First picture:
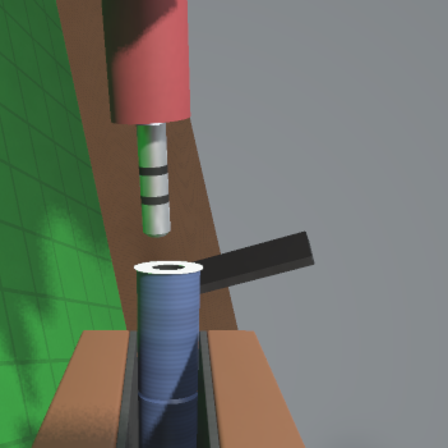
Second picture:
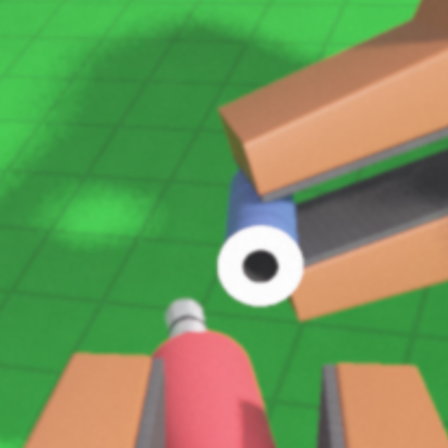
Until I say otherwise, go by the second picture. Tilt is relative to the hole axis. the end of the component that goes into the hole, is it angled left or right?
left
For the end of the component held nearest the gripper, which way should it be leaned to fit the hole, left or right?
left
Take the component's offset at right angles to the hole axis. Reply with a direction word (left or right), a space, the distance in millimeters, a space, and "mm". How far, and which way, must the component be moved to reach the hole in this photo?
right 7 mm
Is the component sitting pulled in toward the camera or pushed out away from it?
Pushed out away from the camera, 5 mm.
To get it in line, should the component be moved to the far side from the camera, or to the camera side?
To the camera side, 5 mm.
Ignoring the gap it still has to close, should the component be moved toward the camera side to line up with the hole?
Yes
